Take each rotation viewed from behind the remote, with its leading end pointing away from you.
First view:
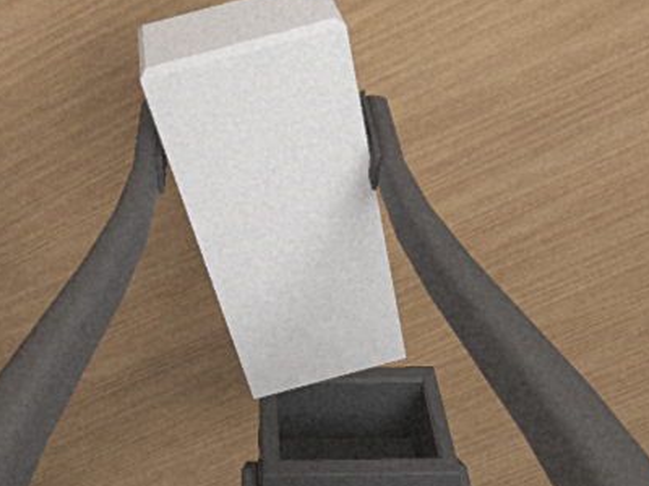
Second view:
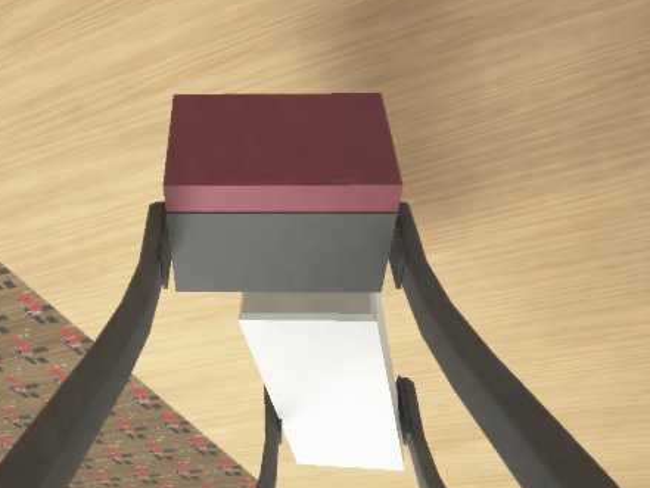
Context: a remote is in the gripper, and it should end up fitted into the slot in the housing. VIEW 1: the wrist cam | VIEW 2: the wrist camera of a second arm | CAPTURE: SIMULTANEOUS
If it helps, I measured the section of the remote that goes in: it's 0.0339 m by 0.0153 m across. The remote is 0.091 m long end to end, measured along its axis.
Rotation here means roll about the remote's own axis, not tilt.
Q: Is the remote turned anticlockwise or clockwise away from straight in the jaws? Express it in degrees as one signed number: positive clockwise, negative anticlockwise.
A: -7
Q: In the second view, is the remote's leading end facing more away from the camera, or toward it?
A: Toward
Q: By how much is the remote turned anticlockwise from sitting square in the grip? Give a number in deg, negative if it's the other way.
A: 7
